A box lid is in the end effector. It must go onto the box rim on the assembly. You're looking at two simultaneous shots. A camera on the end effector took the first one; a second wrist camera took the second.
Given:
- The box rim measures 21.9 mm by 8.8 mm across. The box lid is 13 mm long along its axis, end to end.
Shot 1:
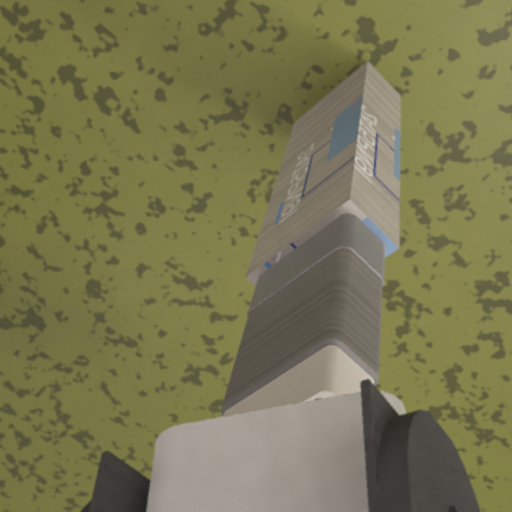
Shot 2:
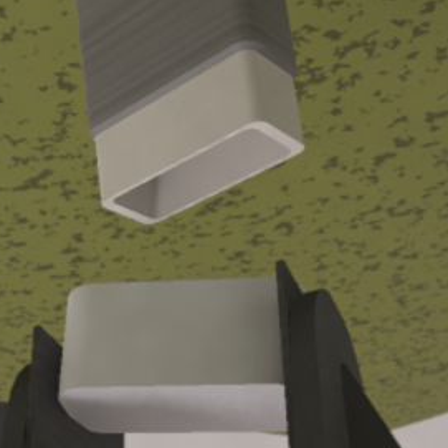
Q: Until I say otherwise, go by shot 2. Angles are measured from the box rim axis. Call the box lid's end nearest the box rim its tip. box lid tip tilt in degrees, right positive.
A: 9

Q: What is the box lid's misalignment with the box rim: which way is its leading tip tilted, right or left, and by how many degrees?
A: Right, 9 degrees

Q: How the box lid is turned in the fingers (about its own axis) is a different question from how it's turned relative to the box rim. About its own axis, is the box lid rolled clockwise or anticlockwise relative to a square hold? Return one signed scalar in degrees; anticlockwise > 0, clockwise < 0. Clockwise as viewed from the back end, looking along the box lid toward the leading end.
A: -15

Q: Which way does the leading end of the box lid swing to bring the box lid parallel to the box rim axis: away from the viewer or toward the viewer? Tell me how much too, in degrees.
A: toward, 7°

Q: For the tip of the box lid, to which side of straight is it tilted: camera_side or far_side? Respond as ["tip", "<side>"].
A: ["tip", "far_side"]

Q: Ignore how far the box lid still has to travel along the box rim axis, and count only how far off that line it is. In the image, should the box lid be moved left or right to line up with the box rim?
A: Right

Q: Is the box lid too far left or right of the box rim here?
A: left

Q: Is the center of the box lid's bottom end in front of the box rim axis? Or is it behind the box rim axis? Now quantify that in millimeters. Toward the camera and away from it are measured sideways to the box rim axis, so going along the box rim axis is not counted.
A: behind, 11.6 mm

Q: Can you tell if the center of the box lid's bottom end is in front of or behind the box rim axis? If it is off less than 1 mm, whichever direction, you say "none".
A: behind

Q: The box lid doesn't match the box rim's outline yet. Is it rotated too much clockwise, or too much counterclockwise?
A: It's rotated too much clockwise.
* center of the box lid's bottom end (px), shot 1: [285, 445]
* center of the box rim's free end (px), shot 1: [288, 446]
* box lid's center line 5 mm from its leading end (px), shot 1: [287, 488]
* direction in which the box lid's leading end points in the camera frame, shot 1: [-0.03, -0.56, 0.83]
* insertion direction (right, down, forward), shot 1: [0.14, -0.47, 0.87]
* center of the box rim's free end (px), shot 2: [199, 177]
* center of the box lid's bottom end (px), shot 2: [189, 307]
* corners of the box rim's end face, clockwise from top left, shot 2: [96, 204], [259, 118], [309, 148], [150, 226]
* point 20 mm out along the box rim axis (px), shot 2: [223, 356]
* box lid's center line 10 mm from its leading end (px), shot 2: [185, 388]
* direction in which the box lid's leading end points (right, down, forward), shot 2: [0.06, -0.93, 0.37]
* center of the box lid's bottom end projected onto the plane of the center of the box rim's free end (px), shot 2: [179, 227]
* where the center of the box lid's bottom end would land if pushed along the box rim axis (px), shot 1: [297, 377]
